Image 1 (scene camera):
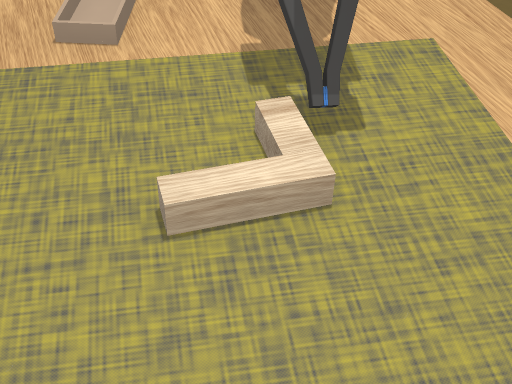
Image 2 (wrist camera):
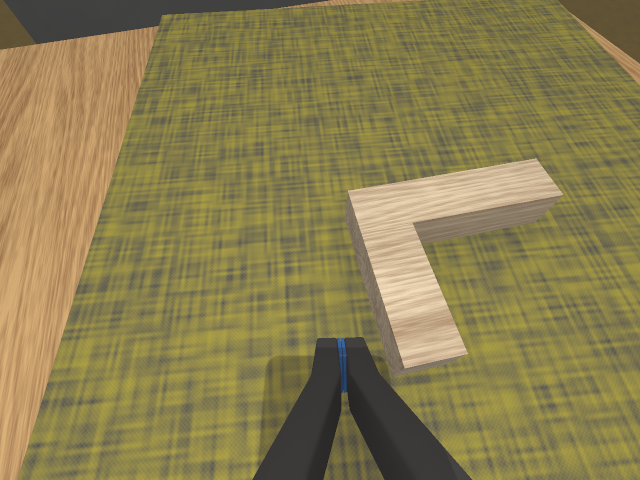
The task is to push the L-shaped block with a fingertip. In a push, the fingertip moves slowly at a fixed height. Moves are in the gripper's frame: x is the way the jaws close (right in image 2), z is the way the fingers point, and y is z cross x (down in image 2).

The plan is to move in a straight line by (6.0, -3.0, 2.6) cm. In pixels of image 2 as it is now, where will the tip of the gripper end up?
(454, 271)

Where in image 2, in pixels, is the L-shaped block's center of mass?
(431, 237)

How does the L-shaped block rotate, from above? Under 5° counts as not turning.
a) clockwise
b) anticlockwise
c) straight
b

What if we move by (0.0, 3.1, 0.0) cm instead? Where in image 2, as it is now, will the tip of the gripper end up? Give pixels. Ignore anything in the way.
(341, 416)

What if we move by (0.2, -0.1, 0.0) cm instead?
(345, 352)

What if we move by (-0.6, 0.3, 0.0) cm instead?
(326, 361)

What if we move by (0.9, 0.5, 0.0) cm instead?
(361, 363)
